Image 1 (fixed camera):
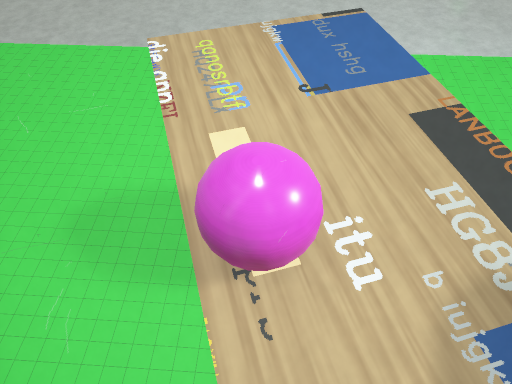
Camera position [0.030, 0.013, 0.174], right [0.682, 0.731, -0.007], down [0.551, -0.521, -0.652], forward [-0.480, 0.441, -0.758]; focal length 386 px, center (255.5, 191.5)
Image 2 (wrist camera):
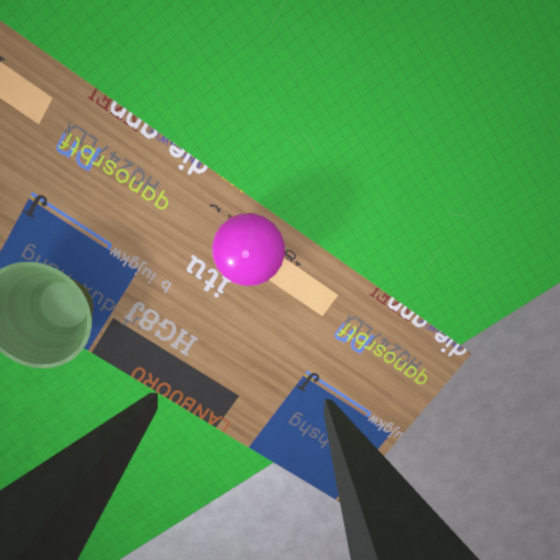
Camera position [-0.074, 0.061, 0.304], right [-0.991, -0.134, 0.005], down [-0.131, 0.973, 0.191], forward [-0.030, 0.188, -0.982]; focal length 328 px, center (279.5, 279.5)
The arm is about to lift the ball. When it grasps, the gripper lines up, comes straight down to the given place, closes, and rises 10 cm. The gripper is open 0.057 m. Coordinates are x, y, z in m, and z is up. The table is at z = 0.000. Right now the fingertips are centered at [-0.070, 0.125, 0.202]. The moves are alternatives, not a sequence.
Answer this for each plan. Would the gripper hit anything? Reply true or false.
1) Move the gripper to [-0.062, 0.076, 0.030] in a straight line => true
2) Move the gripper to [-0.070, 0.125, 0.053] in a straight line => false
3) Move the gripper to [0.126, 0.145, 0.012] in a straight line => true
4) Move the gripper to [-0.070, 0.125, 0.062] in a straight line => false
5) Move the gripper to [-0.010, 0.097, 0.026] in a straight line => true
